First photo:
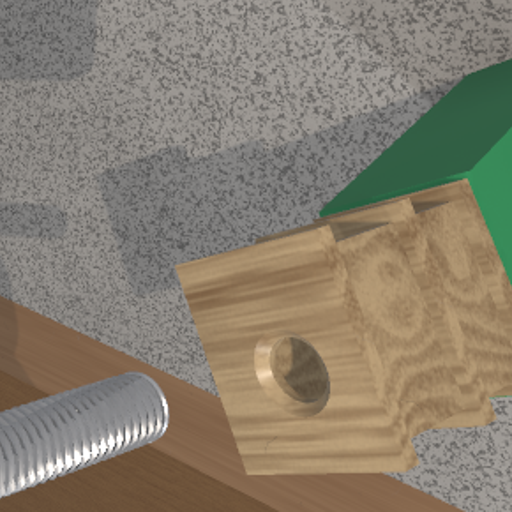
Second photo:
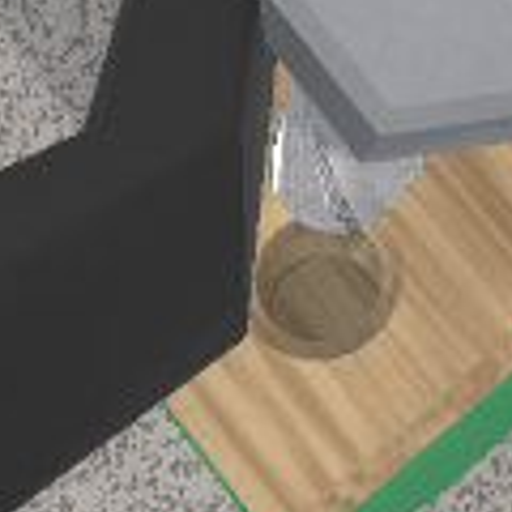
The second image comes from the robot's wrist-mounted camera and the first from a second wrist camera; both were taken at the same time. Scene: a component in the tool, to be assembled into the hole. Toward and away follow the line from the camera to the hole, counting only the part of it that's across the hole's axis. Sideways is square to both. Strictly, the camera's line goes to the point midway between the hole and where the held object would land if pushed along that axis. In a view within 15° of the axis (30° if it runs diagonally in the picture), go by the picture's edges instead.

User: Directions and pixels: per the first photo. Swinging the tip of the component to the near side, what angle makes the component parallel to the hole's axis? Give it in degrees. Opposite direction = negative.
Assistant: 6
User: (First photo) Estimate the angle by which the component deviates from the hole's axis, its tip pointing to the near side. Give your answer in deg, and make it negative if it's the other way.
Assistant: -6
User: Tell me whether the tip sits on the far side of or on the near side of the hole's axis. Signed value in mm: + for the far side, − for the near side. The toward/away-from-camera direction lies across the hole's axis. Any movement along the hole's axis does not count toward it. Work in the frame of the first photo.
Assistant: 0
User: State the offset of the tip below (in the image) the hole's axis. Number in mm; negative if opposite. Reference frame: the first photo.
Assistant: -5
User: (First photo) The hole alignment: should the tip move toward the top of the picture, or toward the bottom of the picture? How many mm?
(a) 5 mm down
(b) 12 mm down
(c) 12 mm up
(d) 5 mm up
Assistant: a
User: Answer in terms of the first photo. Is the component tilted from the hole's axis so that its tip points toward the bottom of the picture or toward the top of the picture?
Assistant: down
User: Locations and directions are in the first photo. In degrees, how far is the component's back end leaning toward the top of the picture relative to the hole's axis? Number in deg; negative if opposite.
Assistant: 3
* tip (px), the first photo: (142, 405)
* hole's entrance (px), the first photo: (290, 373)
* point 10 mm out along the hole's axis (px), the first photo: (255, 388)
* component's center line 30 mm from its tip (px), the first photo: (13, 450)
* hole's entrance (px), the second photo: (318, 273)
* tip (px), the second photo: (336, 163)
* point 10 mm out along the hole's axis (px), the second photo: (314, 257)
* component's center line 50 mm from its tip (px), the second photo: (400, 46)
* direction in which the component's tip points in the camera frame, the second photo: [-0.16, 0.32, 0.93]
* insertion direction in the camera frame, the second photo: [-0.05, 0.36, 0.93]
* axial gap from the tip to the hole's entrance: 35 mm
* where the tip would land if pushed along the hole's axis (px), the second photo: (347, 232)
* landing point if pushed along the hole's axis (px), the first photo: (276, 349)
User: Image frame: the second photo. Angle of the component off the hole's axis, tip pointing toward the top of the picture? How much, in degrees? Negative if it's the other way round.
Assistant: 2
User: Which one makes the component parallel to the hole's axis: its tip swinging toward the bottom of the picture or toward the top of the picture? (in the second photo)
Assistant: down
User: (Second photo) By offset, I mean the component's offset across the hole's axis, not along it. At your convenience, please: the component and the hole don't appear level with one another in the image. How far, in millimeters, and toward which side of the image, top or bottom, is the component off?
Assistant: Toward the top, 4 mm
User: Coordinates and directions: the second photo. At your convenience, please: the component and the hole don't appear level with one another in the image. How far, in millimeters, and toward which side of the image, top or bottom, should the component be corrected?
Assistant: Toward the bottom, 4 mm
